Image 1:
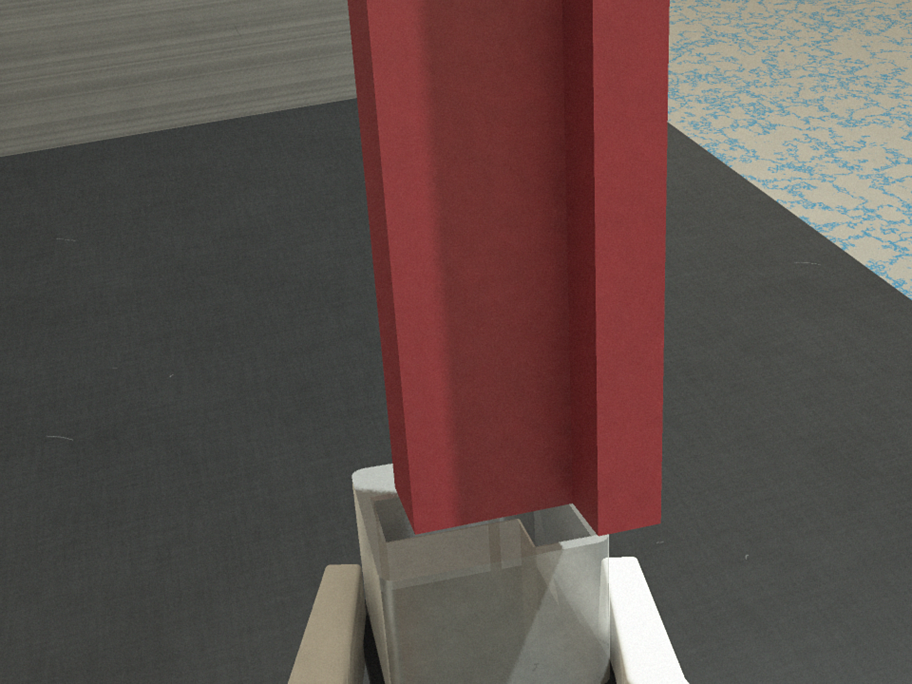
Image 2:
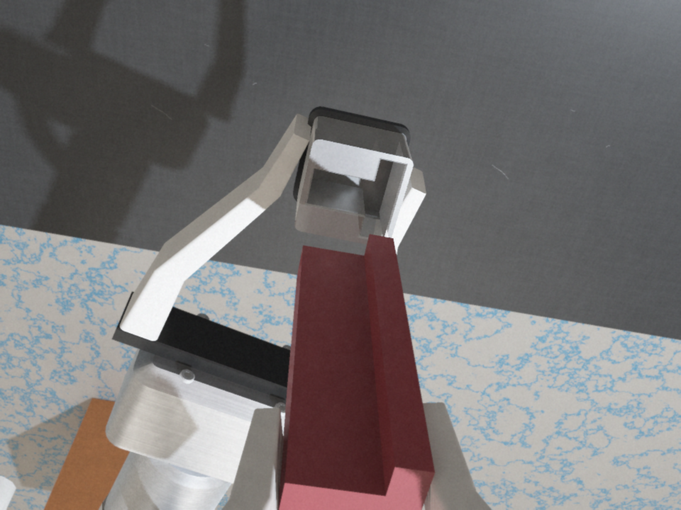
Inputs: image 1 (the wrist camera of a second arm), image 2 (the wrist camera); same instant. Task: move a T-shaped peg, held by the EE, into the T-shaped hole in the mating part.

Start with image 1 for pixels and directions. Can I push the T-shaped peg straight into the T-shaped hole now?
No. Shift the T-shaped peg 4.6 mm to the left and 15.7 mm away from the viewer. Then push it straight in.
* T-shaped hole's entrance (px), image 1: [470, 502]
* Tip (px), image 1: [510, 489]
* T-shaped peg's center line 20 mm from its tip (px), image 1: [502, 304]
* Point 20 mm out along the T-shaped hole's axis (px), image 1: [460, 350]
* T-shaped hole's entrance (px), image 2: [352, 195]
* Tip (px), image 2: [342, 268]
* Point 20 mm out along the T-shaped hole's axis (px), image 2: [355, 229]
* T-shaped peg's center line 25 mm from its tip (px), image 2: [343, 321]
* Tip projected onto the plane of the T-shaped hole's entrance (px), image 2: [341, 249]
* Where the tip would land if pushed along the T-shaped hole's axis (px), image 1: [515, 575]
